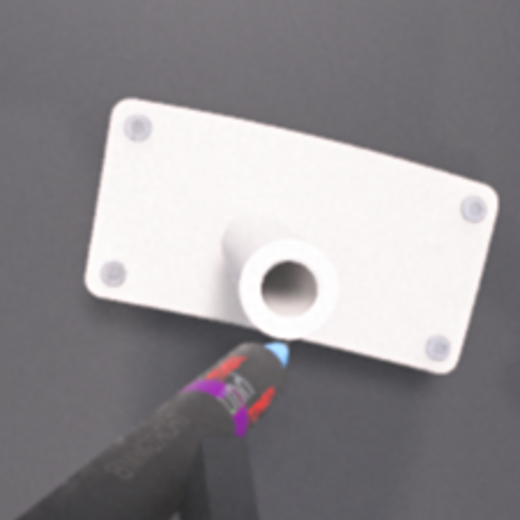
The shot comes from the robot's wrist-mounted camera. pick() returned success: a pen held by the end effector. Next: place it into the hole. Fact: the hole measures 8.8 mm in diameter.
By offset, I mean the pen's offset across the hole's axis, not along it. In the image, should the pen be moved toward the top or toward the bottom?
Top

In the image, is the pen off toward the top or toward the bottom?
Bottom

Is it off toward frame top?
No

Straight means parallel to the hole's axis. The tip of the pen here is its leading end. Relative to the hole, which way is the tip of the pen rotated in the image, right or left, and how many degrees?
Right, 20 degrees
